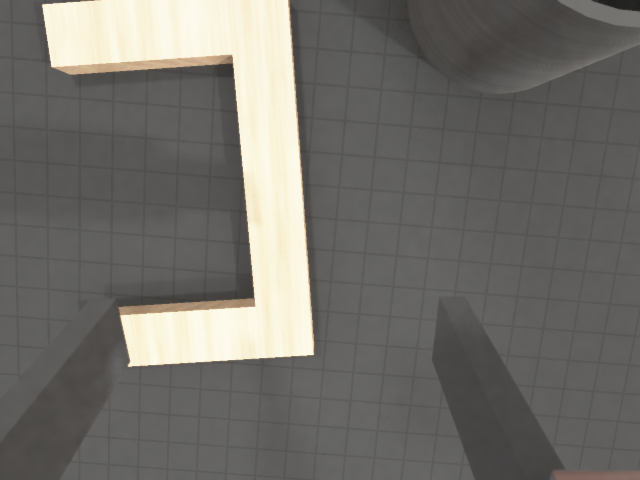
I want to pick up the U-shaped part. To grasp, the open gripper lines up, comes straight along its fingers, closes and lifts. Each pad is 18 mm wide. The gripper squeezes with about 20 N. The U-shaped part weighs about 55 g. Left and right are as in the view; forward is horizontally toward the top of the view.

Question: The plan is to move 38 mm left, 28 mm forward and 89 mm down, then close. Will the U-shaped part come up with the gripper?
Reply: No
